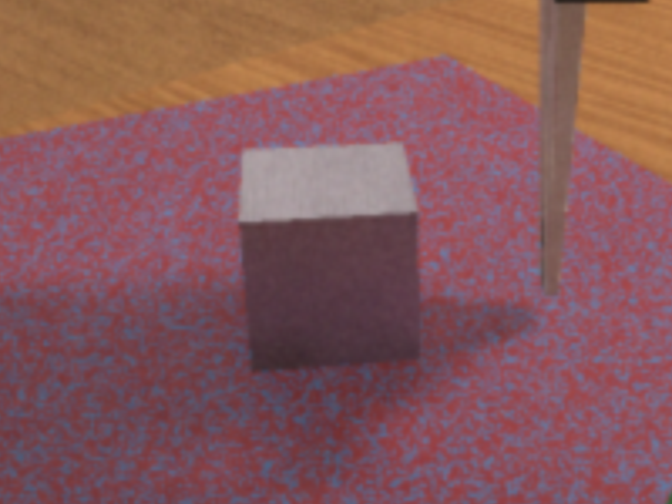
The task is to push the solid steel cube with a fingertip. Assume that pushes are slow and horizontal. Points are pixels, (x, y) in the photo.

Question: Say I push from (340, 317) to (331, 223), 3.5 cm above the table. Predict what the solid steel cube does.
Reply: It slides along with almost no turn.
